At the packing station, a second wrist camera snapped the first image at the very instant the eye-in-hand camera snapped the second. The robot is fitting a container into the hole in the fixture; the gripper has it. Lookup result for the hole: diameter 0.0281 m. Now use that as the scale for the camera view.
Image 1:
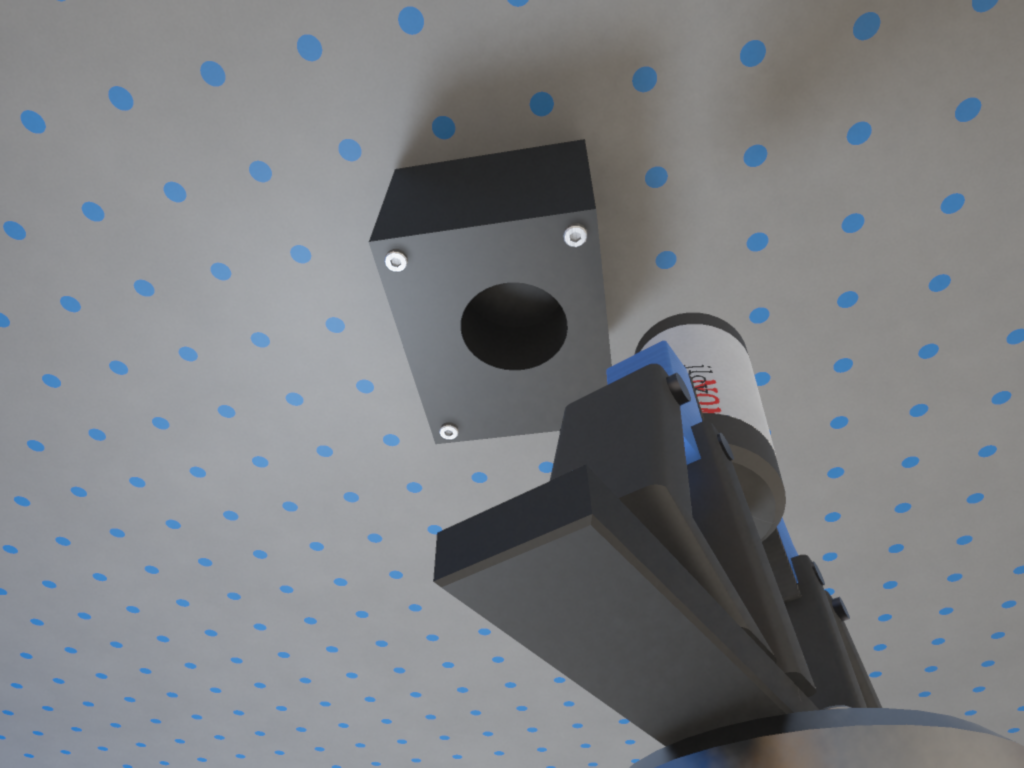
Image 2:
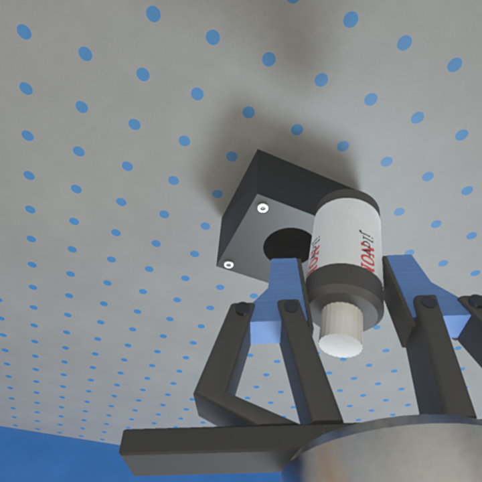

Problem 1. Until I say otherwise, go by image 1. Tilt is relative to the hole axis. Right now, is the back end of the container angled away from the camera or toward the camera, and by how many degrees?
Toward the camera, 10 degrees
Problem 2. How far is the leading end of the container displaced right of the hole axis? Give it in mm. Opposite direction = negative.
42.3
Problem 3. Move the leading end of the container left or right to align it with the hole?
Left
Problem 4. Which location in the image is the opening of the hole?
[514, 328]
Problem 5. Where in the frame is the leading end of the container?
[689, 358]
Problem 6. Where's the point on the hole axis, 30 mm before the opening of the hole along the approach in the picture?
[511, 404]
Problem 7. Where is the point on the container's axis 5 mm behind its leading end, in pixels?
[690, 369]
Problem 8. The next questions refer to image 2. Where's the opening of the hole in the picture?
[289, 247]
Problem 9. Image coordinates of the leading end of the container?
[347, 211]
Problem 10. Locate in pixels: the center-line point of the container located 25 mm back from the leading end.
[345, 251]
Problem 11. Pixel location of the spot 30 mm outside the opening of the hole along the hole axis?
[293, 291]
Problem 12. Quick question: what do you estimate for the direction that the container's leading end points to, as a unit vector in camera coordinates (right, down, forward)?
[0.23, -0.68, 0.70]
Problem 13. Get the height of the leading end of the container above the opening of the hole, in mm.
15.6
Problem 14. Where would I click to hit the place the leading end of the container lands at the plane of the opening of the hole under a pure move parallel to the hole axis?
[341, 190]
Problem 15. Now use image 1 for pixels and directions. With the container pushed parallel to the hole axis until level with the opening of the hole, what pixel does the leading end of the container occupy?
[678, 321]
